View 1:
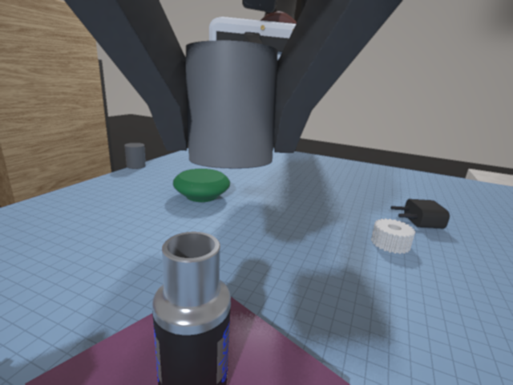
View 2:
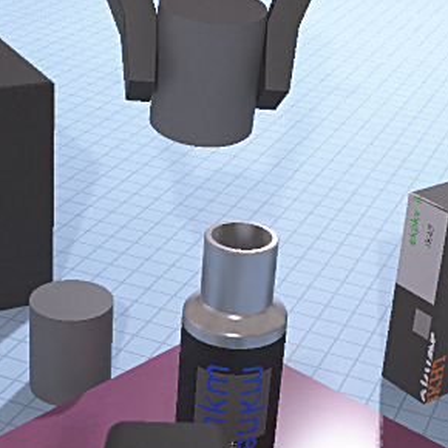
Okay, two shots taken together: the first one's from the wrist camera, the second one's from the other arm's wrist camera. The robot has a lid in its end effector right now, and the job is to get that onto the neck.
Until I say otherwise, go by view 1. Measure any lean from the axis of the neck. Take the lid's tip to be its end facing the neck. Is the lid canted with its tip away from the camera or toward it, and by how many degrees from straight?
Tip toward the camera, 5°

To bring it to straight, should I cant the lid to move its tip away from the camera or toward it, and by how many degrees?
Tip away from the camera, 5°

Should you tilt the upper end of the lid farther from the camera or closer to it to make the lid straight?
closer

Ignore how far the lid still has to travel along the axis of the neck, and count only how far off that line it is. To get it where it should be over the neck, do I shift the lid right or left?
left

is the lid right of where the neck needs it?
yes

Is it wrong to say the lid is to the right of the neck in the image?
No
